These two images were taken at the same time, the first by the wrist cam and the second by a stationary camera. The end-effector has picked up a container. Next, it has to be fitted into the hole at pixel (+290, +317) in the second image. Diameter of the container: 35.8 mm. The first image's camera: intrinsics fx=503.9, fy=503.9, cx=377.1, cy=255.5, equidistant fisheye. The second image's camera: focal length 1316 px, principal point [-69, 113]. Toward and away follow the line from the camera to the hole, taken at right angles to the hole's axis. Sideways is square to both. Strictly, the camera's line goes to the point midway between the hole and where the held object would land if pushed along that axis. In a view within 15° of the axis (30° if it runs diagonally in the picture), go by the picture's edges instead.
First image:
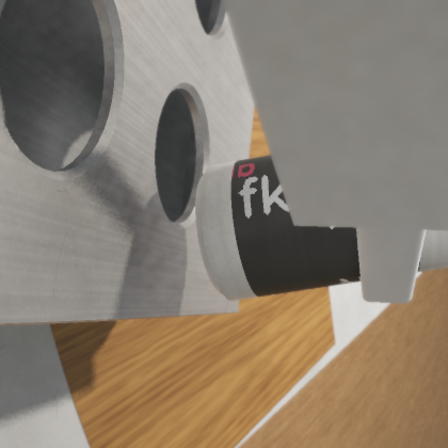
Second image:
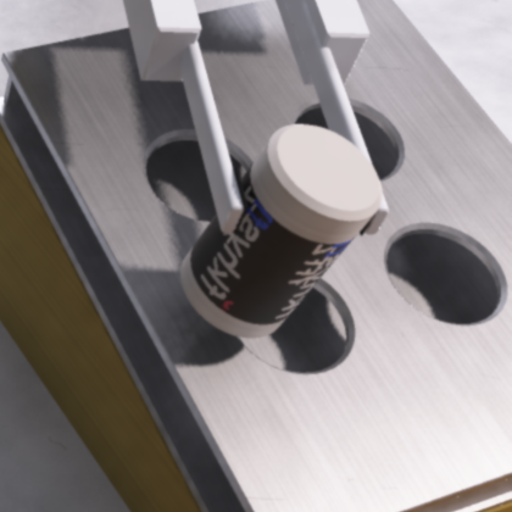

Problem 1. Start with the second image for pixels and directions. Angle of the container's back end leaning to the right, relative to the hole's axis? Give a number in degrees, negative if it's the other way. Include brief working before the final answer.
Leading end at [229, 293]
50 mm back along its center line: [305, 196]
If it were straight, that would be at [276, 198]
The difference has a component of 25.0 px to the right
At about 3.55 px/mm, that's 25.0 / 3.55 = 7.0 mm
Its back end leans asin(7.0 / 50) = 8° that way, so its leading end points to the left
Final answer: 8
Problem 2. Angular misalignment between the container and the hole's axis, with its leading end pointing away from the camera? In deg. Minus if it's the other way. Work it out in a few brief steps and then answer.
Leading end at [229, 293]
50 mm back along its center line: [305, 196]
If it were straight, that would be at [276, 198]
The difference has a component of 17.0 px further from the camera
At about 2.51 px/mm, that's 17.0 / 2.51 = 6.8 mm
Its back end leans asin(6.8 / 50) = 8° that way, so its leading end points nearer to the camera
Final answer: -8
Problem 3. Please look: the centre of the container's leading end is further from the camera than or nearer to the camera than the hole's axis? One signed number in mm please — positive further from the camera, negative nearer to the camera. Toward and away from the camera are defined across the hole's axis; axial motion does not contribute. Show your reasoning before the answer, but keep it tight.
The second image: leading end at [229, 293], hole at [290, 317]
The first image: leading end at [215, 234], hole at [185, 155]
Let g be the gap along the axis, d the offset away from the second image's camera, and s the offset to the right in the second image
s ≈ -20.3 mm
In the second image it looks -3.0 mm out along the axis: 0.62 g + 0.78 d + 0.03 s = -3.0
In the first image it looks 7.7 mm out along the axis: 0.93 g - 0.14 d + 0.35 s = 7.7
Solving: g = 13.8 mm, d = -14.0 mm
Final answer: -14.0
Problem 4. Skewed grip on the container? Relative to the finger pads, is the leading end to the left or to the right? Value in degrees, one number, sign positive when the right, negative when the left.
-11
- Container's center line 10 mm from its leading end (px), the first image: [251, 228]
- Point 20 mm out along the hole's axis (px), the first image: [251, 155]
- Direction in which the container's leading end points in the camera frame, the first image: [-0.99, 0.15, -0.04]
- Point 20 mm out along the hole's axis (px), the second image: [310, 283]
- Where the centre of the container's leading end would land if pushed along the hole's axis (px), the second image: [218, 317]
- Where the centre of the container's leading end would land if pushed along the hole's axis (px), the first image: [168, 232]
